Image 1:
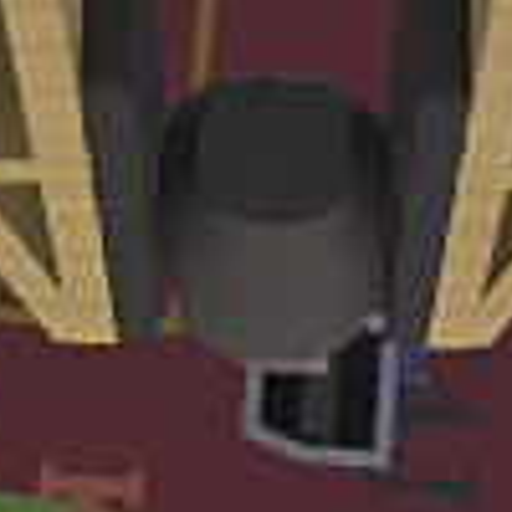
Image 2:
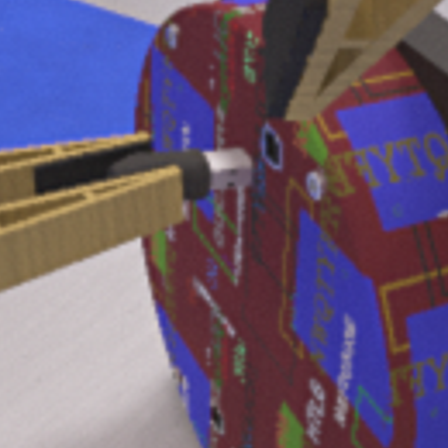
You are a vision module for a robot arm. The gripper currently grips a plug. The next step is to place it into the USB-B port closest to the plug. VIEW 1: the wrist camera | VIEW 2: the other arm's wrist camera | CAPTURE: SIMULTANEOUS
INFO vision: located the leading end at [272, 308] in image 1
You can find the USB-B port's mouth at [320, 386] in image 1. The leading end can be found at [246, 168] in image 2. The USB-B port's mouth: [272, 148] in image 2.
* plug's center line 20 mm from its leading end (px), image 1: [273, 228]
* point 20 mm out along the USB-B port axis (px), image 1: [327, 283]
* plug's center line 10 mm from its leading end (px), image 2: [209, 172]
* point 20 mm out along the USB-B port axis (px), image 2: [200, 164]
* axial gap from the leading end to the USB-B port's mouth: 8.9 mm
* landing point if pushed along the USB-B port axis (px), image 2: [278, 161]
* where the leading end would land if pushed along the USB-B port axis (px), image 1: [272, 352]
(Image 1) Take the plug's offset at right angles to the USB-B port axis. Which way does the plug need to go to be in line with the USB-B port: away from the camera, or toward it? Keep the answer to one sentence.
It needs to go toward the camera.
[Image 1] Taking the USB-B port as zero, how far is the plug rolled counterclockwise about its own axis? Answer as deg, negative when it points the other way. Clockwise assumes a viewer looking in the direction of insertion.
+1
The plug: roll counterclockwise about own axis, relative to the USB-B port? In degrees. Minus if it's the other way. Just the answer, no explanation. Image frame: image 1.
+1
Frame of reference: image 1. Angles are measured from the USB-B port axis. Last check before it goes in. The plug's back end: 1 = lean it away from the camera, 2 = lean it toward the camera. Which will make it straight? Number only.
1
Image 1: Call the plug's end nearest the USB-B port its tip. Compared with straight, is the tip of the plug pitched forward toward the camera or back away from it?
The tip is pitched back away from the camera.
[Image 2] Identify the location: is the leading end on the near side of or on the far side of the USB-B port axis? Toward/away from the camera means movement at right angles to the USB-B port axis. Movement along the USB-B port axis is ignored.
near side
